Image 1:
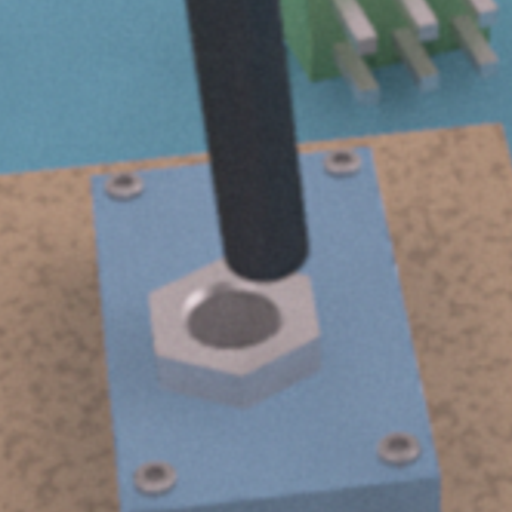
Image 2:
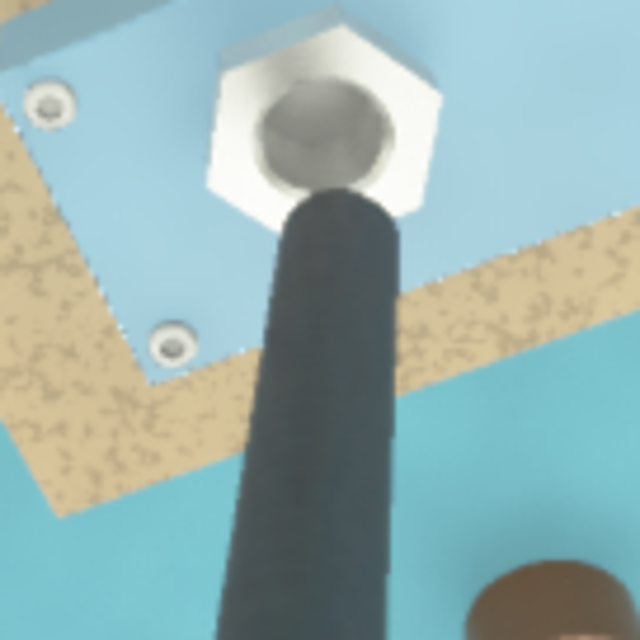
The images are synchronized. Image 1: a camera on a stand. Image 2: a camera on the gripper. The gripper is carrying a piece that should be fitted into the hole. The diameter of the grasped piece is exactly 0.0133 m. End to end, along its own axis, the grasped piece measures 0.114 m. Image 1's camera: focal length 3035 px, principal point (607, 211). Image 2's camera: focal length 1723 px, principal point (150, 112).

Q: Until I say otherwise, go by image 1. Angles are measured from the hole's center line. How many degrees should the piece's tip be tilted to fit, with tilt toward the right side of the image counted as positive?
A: -2°

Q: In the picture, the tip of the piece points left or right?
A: right

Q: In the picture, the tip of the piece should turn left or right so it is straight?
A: left

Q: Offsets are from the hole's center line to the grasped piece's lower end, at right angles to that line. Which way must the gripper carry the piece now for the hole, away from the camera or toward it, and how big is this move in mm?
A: Away from the camera, 1.3 mm.

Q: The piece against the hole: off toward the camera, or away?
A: toward the camera

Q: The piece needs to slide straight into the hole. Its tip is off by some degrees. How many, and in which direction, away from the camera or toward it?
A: 8 degrees, away from the camera.

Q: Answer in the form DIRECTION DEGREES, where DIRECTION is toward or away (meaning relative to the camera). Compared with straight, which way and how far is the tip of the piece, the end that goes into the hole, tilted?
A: away 8

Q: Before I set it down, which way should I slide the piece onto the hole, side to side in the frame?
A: Left

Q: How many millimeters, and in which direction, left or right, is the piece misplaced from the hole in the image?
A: 5.8 mm, right

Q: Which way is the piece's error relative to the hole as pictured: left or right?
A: Right
